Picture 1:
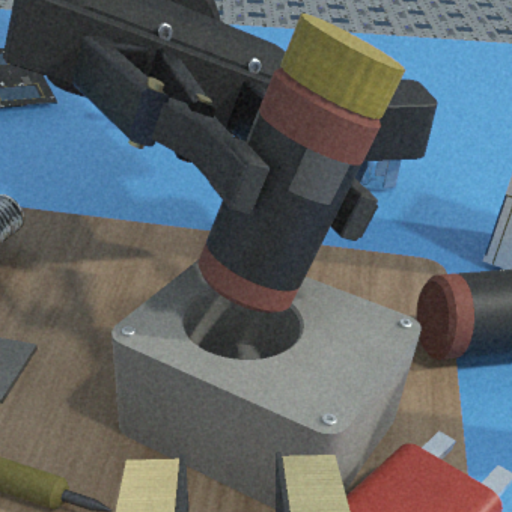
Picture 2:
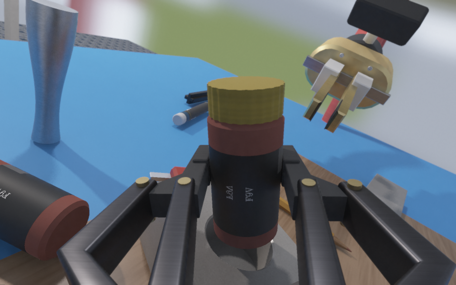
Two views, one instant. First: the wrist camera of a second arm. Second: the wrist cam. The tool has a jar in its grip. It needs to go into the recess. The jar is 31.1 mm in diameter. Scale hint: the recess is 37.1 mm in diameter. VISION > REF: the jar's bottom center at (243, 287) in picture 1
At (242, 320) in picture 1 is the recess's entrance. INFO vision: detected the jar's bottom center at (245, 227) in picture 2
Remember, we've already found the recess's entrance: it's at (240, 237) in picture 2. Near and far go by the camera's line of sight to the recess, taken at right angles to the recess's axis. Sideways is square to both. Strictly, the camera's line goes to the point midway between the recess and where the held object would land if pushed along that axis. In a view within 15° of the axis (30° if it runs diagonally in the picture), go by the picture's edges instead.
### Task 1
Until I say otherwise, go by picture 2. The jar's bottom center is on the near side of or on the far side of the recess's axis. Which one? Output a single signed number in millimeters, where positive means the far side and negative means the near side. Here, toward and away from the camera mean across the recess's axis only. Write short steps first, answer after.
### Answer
Picture 2: bottom at (245, 227), recess at (240, 237)
Picture 1: bottom at (243, 287), recess at (242, 320)
Let g be the gap along the axis, d the offset away from picture 2's camera, and s the offset to the right in picture 2
s ≈ 0.0 mm
In picture 2 it looks 5.1 mm out along the axis: 0.75 g + 0.66 d = 5.1
In picture 1 it looks 9.9 mm out along the axis: 0.82 g - 0.57 d - 0.08 s = 9.9
Solving: g = 9.7 mm, d = -3.3 mm
Answer: -3.3
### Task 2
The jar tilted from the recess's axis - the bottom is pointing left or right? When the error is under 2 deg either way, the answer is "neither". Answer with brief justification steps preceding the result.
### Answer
Bottom at (245, 227)
50 mm back along its center line: (245, 132)
If it were straight, that would be at (289, 140)
The difference has a component of 41.6 px left
At about 2.42 px/mm, that's 41.6 / 2.42 = 17.2 mm
Its back end leans asin(17.2 / 50) = 20° that way, so its bottom points right
Answer: Right
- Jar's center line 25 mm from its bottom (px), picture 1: (277, 211)
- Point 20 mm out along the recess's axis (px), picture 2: (255, 208)
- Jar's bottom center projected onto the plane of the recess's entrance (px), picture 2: (238, 241)
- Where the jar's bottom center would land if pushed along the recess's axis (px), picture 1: (241, 314)
